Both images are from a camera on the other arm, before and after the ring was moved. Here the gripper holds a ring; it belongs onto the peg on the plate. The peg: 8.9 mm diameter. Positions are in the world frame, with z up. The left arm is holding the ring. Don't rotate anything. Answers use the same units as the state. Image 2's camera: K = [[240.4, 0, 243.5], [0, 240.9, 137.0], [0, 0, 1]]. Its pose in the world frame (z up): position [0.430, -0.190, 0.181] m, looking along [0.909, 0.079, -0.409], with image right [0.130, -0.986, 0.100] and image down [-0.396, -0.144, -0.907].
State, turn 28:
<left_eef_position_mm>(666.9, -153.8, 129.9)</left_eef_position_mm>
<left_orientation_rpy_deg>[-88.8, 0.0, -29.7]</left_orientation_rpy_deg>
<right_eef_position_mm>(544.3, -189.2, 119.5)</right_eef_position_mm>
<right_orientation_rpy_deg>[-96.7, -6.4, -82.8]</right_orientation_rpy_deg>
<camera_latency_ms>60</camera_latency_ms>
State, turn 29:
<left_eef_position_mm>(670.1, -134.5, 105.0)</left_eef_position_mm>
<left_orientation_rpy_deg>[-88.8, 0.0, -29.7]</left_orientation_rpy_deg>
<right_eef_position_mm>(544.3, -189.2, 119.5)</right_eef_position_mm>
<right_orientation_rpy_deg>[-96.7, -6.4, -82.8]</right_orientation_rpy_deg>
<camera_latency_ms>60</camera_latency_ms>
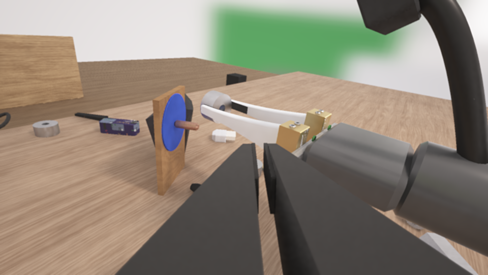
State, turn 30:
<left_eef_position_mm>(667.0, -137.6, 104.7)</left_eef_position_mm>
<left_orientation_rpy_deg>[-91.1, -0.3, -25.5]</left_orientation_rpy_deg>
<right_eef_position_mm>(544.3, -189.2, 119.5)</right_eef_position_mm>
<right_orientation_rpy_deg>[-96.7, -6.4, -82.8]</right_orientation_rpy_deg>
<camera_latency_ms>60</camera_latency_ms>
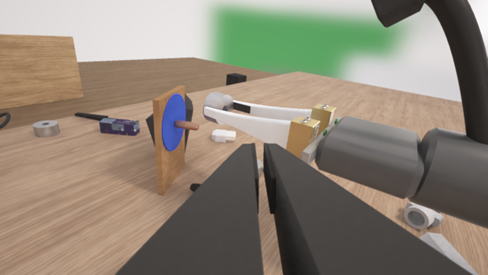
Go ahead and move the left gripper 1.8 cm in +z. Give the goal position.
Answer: (667.0, -137.6, 122.7)
